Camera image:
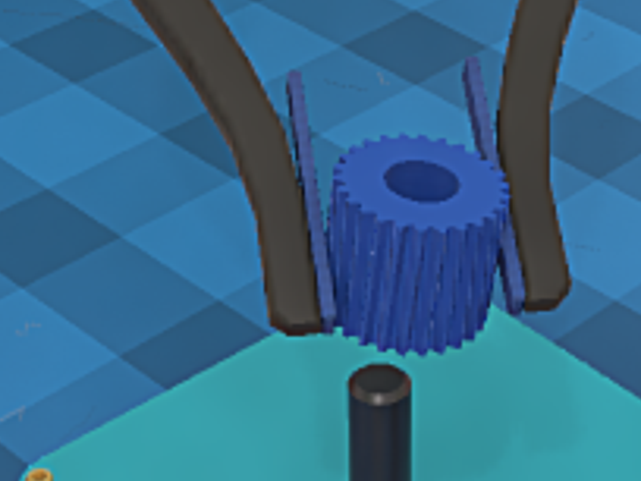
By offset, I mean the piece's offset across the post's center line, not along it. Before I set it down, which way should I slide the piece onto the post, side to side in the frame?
Left

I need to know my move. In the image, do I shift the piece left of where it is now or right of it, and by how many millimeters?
Left of it, 3 mm

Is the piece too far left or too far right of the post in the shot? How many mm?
Right, 3 mm

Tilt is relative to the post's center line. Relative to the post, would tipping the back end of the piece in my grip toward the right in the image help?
No

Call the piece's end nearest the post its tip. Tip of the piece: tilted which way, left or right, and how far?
7° to the left

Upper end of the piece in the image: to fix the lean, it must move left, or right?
left
